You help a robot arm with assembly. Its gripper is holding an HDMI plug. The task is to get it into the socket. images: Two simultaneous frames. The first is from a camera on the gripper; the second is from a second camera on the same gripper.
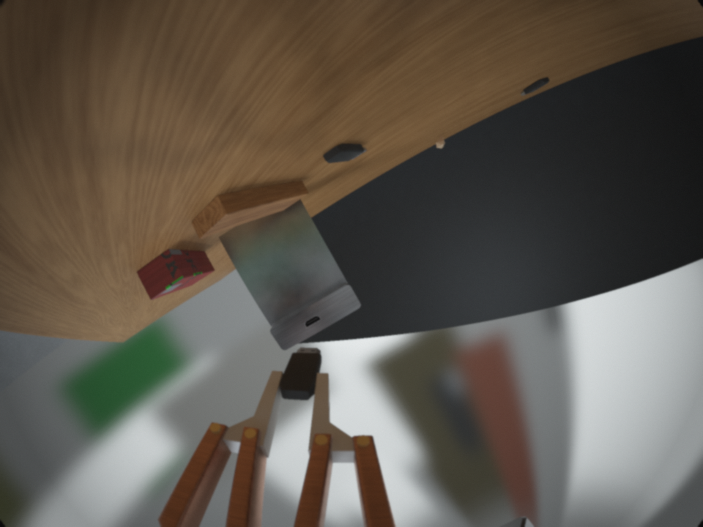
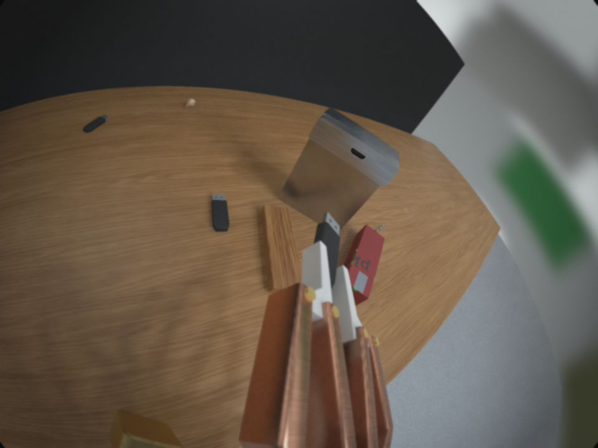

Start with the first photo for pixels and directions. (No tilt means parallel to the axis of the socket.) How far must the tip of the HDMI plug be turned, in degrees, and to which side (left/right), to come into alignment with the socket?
10 degrees, left
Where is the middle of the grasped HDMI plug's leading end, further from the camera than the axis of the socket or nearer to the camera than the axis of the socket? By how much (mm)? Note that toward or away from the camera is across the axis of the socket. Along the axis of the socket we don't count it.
8.2 mm nearer
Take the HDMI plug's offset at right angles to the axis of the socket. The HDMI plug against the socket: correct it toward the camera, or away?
away
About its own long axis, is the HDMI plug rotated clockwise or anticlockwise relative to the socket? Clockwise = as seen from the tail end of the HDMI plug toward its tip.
Clockwise
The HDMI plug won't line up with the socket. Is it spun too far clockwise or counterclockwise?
It's spun 29° too far clockwise.
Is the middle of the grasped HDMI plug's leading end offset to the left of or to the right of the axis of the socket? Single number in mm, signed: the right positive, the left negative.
-4.5
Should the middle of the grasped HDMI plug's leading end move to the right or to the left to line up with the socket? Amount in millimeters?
4.5 mm right
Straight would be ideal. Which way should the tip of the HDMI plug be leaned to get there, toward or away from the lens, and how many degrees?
Away from the lens, 3°
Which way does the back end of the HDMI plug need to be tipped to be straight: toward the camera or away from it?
The back end needs to be tipped toward the camera.
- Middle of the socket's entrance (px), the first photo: (312, 321)
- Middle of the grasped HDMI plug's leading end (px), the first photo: (309, 350)
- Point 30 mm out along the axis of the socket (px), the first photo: (313, 331)
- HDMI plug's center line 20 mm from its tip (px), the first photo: (303, 367)
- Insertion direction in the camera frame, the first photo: [-0.18, -0.08, 0.98]
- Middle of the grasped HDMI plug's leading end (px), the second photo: (330, 220)
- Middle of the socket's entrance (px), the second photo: (357, 154)
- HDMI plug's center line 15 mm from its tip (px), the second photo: (327, 239)
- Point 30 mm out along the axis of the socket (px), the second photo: (352, 168)
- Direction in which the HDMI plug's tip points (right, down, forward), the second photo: [0.20, -0.72, 0.66]
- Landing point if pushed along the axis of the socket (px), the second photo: (352, 161)
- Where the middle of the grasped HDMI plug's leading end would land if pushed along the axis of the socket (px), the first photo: (306, 312)
